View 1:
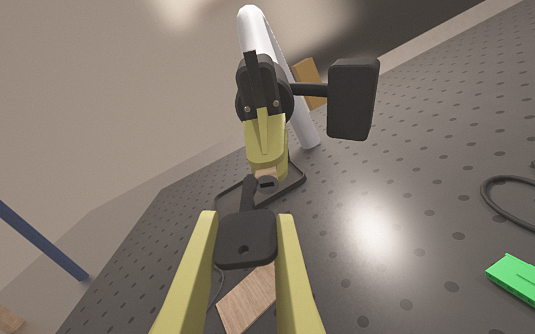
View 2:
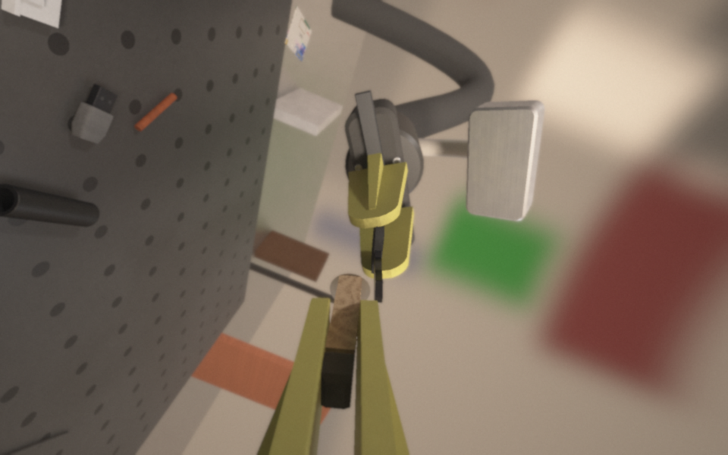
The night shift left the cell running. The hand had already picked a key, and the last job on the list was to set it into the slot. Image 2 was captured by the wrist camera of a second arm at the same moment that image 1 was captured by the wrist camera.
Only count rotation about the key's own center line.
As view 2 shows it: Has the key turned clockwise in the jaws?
Yes

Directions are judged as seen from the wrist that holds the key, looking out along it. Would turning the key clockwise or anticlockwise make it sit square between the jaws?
Clockwise

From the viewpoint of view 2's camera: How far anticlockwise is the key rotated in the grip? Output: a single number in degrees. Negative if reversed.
-16

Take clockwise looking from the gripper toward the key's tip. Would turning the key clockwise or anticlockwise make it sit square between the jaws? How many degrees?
Clockwise, 16 degrees
